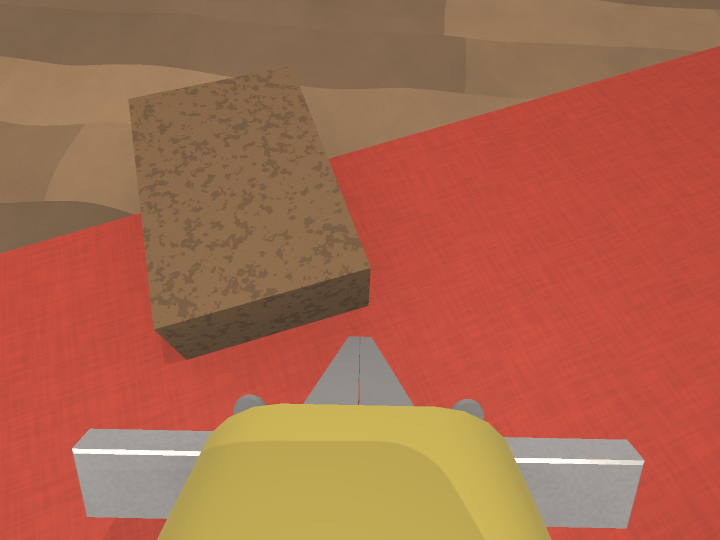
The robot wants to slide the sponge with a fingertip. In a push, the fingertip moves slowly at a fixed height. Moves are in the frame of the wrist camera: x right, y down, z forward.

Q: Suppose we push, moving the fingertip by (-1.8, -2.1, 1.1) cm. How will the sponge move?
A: It slides along with almost no turn.

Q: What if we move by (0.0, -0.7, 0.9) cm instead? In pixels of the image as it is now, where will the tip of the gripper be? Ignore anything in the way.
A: (359, 316)

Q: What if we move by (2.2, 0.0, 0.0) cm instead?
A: (438, 346)

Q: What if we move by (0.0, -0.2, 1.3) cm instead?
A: (359, 332)
